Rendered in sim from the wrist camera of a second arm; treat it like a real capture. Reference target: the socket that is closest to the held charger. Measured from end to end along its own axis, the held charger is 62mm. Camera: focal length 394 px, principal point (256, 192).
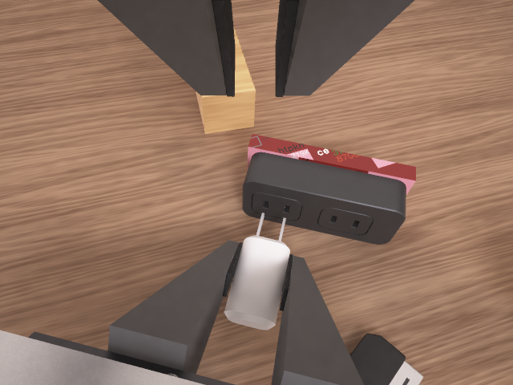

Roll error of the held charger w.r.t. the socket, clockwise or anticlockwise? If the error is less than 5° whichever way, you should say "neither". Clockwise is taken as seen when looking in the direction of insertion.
neither
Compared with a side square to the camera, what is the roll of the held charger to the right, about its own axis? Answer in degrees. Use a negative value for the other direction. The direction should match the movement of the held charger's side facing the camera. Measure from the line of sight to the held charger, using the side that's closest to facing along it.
-1
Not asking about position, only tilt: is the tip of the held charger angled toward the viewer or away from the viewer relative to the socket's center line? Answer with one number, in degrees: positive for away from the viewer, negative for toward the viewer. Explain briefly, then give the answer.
If it were straight, the held charger would be seen about 60° from end-on
It's seen about 61° from end-on
Its back end leans 61 - 60 = 1° away from the viewer, so its tip points toward the viewer
=> -1
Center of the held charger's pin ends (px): (273, 217)
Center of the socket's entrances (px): (276, 207)
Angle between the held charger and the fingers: 39°
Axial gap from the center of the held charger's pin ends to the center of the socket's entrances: 6.7 mm
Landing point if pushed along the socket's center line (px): (275, 207)
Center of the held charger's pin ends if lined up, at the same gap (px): (273, 216)
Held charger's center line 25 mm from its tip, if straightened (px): (264, 255)
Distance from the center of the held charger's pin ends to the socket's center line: 0.9 mm
